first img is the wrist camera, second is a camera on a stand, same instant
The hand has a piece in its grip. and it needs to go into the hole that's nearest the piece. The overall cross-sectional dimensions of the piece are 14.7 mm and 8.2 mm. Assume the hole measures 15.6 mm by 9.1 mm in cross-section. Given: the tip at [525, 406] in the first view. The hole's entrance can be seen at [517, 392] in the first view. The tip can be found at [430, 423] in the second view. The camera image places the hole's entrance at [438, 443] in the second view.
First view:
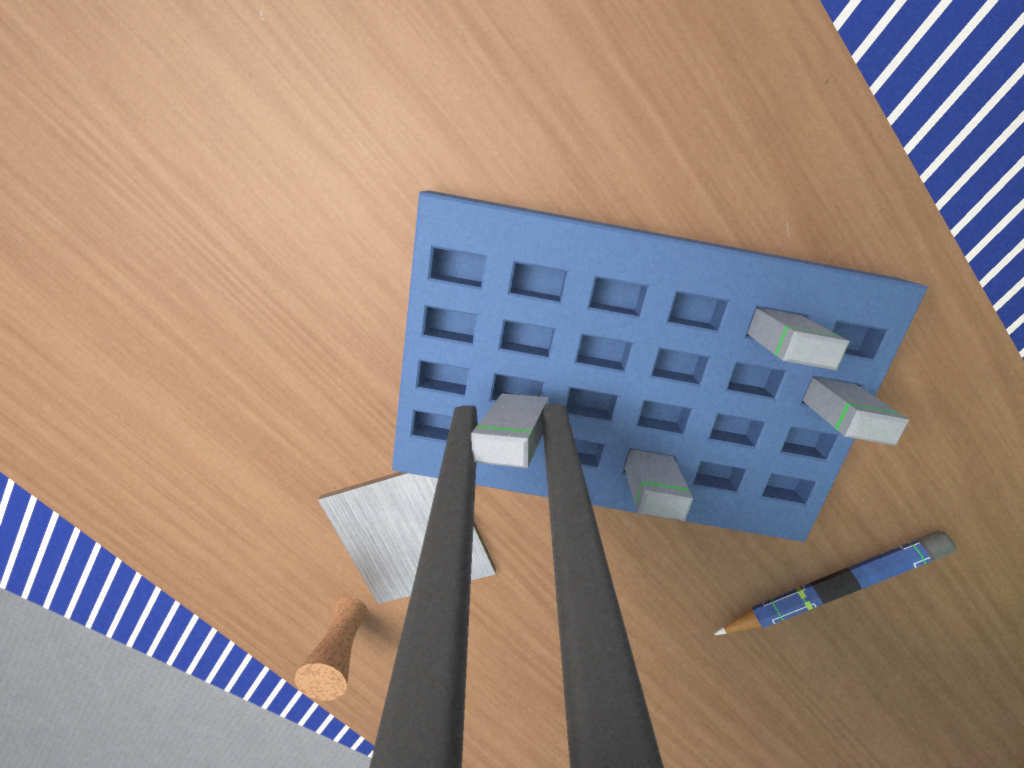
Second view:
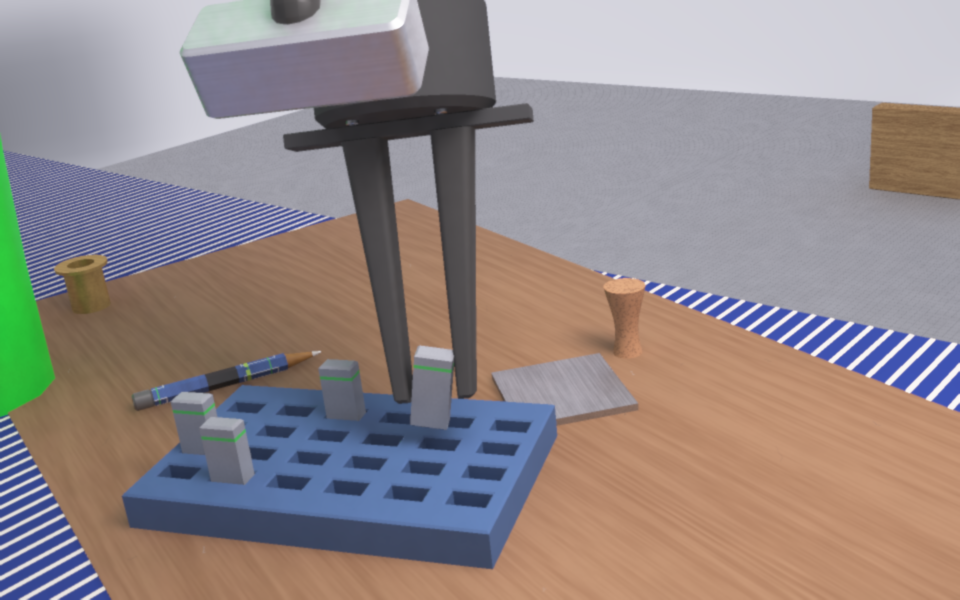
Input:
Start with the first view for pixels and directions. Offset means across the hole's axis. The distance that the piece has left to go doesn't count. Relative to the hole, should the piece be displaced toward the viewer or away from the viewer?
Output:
Toward the viewer
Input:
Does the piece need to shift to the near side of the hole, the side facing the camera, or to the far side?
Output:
near
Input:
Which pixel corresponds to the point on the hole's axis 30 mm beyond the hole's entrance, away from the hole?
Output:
[513, 435]
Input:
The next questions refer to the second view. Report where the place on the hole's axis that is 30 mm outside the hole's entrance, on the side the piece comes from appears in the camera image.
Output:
[430, 375]
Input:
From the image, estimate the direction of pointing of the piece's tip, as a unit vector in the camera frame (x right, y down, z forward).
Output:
[-0.08, 0.89, 0.46]
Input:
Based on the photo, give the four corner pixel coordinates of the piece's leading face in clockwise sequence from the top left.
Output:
[415, 417], [447, 421], [444, 430], [412, 425]
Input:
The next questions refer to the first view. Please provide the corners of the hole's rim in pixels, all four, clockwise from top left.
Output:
[495, 375], [543, 383], [538, 408], [491, 400]
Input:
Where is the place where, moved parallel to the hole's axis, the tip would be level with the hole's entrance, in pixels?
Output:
[526, 396]
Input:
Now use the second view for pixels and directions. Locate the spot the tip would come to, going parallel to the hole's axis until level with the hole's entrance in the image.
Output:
[432, 441]
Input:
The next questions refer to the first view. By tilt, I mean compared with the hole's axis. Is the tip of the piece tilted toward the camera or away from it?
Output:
away
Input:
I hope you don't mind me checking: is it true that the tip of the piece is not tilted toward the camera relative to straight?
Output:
Yes
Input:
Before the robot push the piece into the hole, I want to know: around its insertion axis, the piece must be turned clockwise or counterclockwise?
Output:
Clockwise
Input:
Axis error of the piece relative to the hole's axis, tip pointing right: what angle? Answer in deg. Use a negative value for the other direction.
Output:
11
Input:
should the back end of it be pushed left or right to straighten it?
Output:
right
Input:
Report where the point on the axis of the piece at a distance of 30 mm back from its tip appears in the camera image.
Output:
[501, 447]
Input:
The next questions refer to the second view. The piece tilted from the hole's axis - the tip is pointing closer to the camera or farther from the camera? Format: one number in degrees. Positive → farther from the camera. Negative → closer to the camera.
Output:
6
